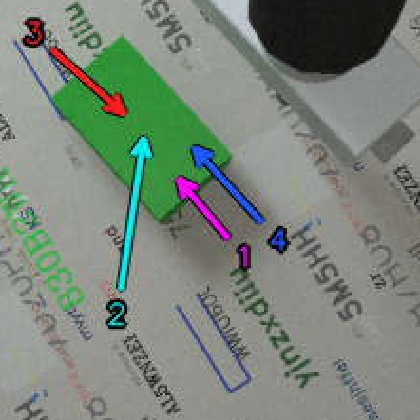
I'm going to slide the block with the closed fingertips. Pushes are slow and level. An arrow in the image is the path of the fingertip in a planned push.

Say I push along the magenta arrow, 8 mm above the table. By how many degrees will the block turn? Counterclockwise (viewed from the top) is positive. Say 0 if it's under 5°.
0
